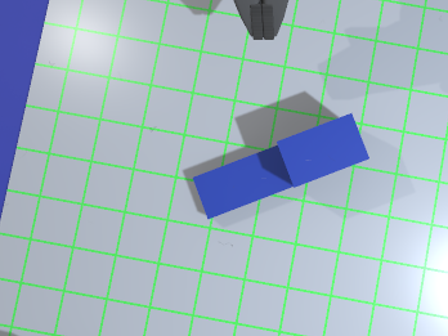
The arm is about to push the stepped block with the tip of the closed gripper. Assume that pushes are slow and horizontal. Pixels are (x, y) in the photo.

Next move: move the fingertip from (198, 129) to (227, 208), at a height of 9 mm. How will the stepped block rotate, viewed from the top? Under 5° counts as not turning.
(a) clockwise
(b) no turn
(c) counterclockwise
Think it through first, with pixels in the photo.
In the photo, it goes mostly down.
The center of mass is at (299, 160).
The push's line passes left of the center of mass.
Pushing down, left of the center of mass, turns it counterclockwise.
Answer: c
